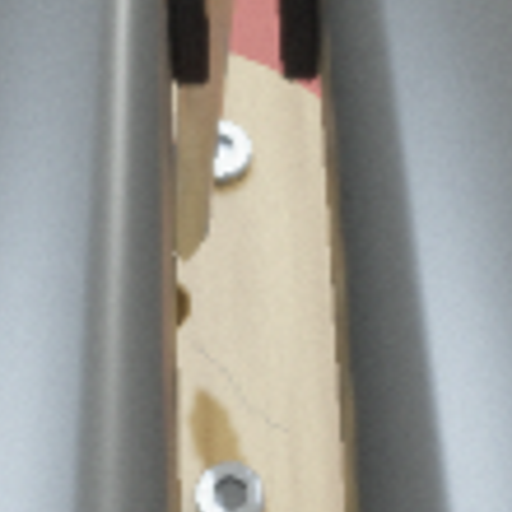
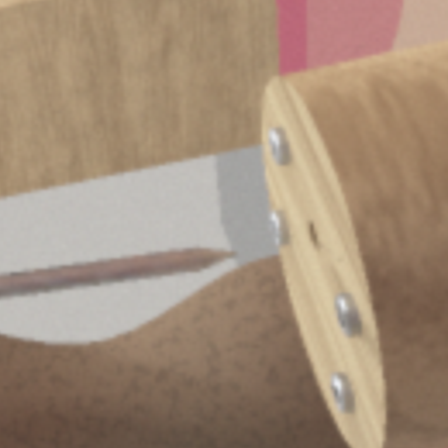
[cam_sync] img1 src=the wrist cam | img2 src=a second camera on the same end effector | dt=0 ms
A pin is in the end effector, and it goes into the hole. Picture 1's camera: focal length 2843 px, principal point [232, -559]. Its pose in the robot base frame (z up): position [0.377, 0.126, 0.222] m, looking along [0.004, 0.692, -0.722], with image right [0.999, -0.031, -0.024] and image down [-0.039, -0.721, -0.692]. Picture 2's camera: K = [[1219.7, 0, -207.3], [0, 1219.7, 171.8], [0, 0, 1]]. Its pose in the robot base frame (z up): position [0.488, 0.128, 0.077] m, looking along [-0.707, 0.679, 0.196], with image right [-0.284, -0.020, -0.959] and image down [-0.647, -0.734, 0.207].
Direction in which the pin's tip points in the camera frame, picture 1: [-0.06, 0.69, 0.72]
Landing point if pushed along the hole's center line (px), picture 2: [317, 238]
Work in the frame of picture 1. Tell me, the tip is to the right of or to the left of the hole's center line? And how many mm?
1.8 mm right
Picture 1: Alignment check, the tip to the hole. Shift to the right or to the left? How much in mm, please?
1.8 mm left
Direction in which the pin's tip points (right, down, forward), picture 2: [0.98, -0.15, -0.13]
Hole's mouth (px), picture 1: [160, 305]
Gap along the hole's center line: 8.7 mm
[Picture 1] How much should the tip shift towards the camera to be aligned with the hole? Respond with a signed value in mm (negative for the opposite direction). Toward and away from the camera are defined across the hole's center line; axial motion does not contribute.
-1.6
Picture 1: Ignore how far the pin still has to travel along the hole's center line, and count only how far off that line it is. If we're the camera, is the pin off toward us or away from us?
toward us
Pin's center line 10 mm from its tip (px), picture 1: [192, 180]
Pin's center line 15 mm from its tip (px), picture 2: [98, 272]
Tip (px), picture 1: [183, 260]
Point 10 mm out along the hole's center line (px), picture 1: [153, 229]
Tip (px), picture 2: [236, 253]
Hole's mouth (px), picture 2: [313, 238]
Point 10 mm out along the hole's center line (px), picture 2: [221, 255]
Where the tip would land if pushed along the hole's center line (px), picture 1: [188, 325]
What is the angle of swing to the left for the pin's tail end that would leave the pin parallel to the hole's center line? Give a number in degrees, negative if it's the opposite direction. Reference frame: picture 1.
5
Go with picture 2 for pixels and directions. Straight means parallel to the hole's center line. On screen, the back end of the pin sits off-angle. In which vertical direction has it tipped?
Up
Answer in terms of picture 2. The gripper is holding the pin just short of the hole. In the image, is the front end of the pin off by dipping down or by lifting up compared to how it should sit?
down
